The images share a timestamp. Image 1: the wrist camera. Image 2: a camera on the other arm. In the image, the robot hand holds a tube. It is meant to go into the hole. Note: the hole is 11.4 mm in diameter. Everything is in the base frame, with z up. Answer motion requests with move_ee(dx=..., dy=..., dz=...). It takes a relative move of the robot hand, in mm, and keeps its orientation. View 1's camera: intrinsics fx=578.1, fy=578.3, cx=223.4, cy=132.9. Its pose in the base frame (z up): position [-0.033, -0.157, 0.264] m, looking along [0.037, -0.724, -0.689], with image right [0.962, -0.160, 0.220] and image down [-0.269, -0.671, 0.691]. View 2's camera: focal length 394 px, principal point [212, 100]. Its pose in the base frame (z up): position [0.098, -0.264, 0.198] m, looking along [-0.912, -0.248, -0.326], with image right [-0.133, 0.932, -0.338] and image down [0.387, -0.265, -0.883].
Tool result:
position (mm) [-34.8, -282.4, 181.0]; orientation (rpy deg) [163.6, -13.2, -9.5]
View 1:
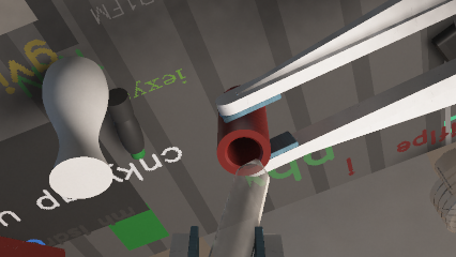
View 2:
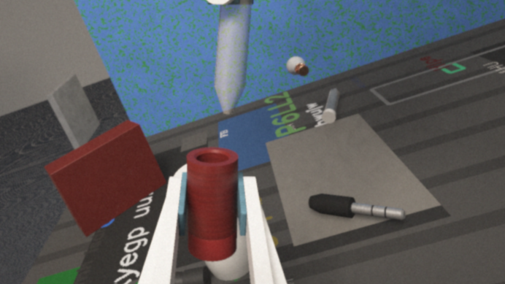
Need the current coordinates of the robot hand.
[-34.8, -282.4, 181.0]
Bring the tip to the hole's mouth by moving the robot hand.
move_ee(dx=-1.8, dy=-11.0, dz=-14.8)
